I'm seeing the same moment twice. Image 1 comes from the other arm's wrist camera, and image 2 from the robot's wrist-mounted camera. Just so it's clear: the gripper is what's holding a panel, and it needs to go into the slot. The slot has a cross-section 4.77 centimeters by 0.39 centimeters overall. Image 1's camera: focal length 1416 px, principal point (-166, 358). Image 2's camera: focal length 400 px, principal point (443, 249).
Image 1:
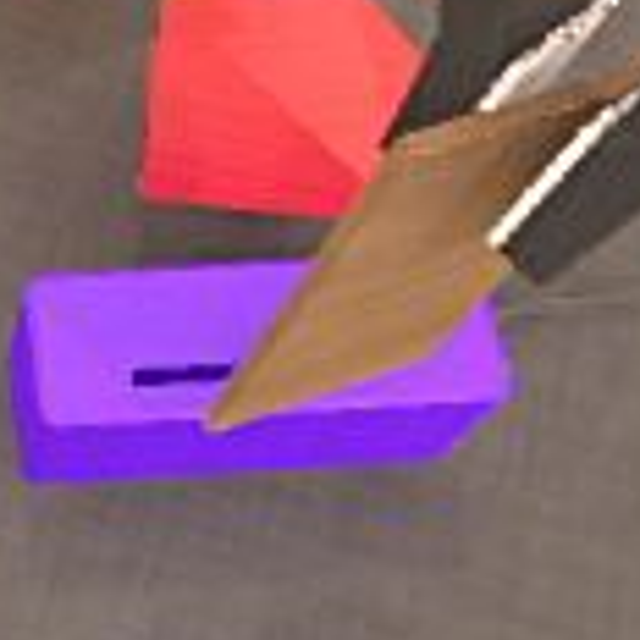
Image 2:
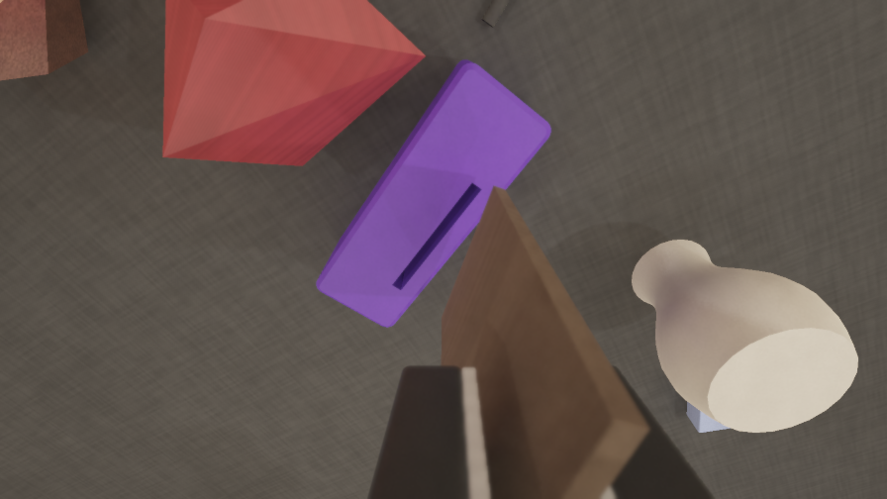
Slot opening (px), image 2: (434, 240)
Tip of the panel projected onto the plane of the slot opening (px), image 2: (469, 240)
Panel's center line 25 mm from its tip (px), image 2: (477, 295)
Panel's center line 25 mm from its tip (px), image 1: (365, 327)
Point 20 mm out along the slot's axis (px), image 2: (432, 268)

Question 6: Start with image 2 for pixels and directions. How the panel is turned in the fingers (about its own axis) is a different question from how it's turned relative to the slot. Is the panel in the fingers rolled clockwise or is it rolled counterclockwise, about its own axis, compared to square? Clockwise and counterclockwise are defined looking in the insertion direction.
Clockwise
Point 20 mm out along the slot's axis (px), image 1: (278, 328)

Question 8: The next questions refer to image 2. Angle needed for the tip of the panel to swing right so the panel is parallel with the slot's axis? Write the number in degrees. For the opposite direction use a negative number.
0
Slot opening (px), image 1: (250, 370)

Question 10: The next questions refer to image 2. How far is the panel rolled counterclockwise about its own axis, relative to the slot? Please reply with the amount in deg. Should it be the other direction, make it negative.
17

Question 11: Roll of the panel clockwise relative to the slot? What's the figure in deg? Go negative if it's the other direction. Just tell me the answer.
-17
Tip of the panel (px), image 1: (313, 388)
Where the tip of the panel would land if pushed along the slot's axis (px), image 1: (294, 413)
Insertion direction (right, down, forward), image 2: [0.00, -0.45, 0.89]
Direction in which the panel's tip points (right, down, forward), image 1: [-0.06, 0.45, 0.89]
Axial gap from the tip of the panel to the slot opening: 13 mm

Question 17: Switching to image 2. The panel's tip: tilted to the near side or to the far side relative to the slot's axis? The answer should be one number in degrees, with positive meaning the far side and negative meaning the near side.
5

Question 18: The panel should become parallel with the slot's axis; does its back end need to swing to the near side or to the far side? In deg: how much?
Far side, 5°
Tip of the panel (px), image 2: (471, 257)

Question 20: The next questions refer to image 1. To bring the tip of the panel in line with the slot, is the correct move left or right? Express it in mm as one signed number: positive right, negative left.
-8
